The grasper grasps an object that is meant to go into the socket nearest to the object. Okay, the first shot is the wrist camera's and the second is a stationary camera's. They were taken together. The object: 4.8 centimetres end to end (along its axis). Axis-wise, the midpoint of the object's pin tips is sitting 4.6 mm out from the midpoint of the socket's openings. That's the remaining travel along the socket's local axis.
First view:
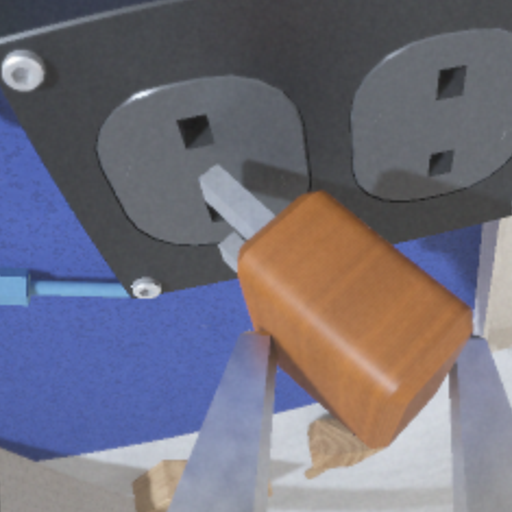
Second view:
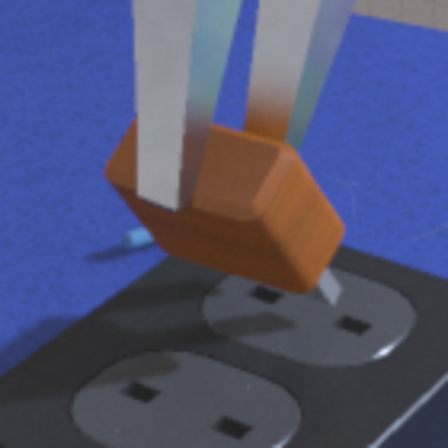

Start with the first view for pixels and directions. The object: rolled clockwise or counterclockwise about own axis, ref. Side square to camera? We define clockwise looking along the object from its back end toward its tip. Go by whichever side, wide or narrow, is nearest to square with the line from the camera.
Clockwise

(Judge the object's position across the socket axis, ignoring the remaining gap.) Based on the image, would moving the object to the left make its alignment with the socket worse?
No

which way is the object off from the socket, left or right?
right

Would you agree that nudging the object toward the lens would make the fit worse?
No

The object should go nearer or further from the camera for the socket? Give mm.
Nearer, 6.2 mm.

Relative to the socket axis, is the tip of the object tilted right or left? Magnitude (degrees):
Left, 34°

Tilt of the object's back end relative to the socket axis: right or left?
Right
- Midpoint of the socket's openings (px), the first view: (209, 174)
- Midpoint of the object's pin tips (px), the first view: (218, 215)
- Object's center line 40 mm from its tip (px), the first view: (387, 366)
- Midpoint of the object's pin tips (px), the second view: (283, 281)
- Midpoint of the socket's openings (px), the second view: (308, 309)
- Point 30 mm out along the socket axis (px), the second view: (308, 182)
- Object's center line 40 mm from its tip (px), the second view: (209, 178)
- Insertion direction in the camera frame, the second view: [-0.01, 0.94, 0.34]
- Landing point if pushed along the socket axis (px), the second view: (283, 301)
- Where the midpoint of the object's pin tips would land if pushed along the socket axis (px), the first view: (216, 195)
